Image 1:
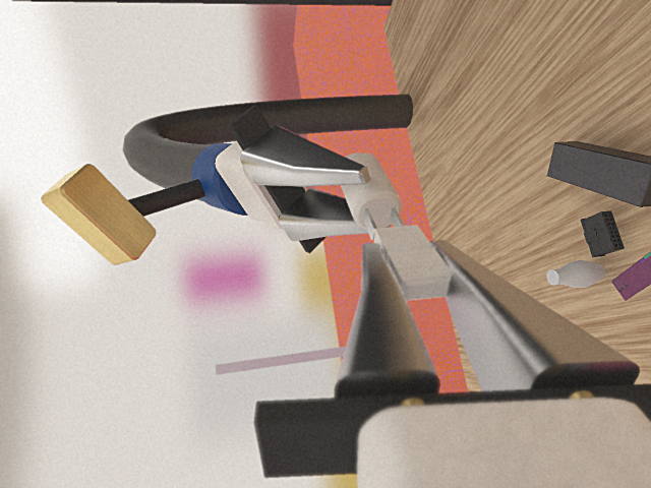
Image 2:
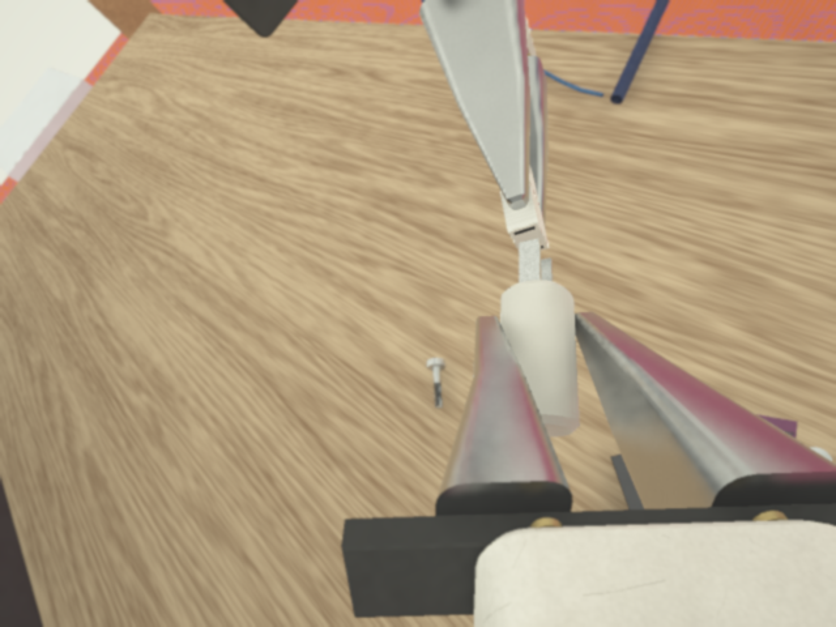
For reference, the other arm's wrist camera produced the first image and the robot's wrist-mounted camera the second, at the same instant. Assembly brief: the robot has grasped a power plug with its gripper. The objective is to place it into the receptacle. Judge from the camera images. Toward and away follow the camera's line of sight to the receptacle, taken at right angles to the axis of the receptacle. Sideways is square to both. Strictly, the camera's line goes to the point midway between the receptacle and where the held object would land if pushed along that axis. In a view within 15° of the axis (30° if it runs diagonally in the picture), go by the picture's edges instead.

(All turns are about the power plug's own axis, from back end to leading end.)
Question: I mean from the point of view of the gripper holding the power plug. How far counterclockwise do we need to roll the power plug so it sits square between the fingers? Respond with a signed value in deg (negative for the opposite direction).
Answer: -29
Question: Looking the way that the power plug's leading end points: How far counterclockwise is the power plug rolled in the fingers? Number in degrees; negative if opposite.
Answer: +29
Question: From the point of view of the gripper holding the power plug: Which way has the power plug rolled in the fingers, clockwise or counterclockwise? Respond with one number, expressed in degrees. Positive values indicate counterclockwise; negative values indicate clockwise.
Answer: +29
